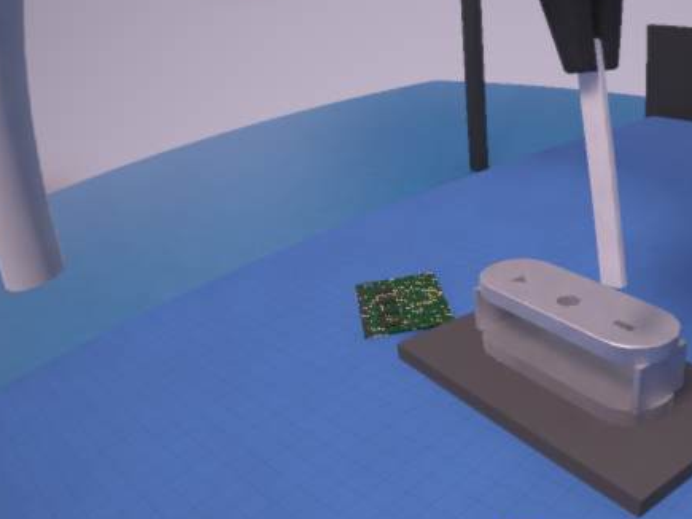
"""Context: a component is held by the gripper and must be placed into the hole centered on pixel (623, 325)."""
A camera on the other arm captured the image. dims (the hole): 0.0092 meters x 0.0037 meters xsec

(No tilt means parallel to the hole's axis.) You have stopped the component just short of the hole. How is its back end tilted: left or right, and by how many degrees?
Left, 7°
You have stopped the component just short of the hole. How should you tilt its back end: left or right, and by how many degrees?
Right, 7°
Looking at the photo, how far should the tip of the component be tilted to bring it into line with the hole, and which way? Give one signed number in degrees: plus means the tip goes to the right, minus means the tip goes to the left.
-7°
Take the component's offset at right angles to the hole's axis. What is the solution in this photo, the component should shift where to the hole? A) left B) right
B
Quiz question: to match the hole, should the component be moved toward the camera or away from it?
Away from it
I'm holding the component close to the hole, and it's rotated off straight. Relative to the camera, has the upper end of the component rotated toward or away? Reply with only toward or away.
away
